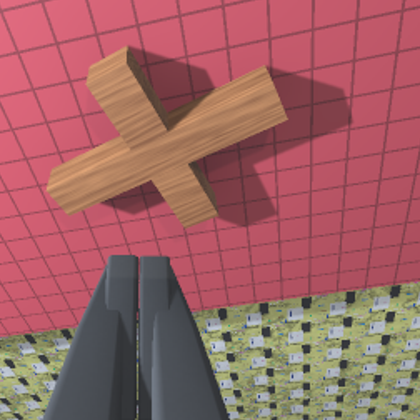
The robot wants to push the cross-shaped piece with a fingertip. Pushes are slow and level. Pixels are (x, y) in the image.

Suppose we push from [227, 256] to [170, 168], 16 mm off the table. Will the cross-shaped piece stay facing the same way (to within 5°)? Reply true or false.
true

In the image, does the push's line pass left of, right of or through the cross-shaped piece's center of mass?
Through it

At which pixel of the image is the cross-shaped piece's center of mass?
[159, 146]
